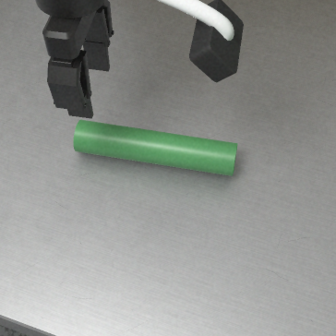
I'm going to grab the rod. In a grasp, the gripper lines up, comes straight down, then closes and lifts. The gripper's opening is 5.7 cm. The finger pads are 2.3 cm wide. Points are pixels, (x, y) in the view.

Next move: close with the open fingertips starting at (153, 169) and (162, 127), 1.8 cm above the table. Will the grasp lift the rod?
Yes
